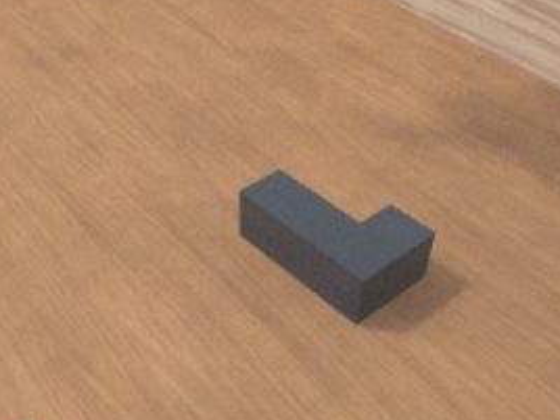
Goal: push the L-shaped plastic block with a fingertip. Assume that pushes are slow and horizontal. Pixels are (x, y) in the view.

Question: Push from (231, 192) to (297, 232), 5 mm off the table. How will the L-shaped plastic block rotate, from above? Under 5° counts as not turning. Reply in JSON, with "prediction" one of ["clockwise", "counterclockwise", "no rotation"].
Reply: {"prediction": "no rotation"}
